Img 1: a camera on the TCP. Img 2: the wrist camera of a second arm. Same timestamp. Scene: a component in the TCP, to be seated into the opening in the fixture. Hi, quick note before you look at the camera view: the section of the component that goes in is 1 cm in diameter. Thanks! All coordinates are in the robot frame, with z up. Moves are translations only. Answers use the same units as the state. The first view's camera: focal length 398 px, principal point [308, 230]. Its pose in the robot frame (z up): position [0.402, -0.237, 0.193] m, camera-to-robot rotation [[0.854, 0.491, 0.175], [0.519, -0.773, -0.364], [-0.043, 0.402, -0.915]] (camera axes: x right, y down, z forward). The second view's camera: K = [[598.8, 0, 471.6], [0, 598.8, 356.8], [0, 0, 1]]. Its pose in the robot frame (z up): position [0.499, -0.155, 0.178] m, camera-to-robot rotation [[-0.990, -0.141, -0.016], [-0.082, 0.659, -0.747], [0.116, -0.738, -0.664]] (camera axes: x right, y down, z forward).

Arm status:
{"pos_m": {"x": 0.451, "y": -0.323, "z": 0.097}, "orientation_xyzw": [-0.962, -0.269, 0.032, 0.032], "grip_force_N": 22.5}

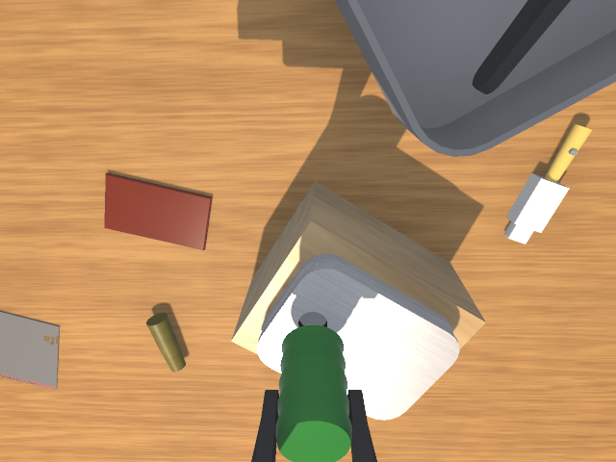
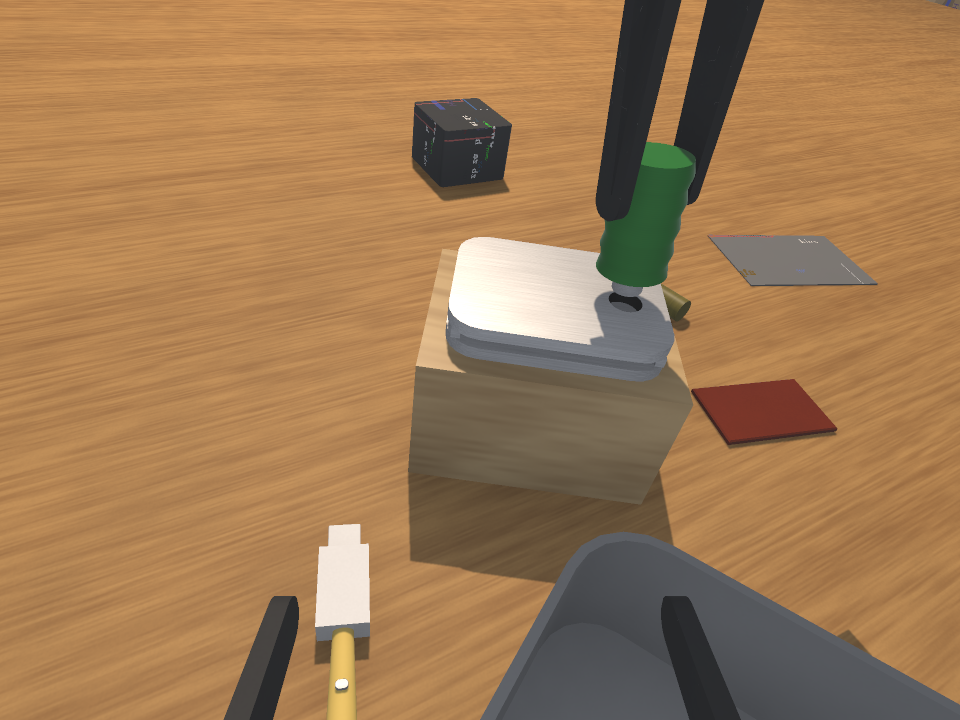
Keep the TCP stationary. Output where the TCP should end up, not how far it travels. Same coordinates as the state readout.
{"x": 0.451, "y": -0.323, "z": 0.097}
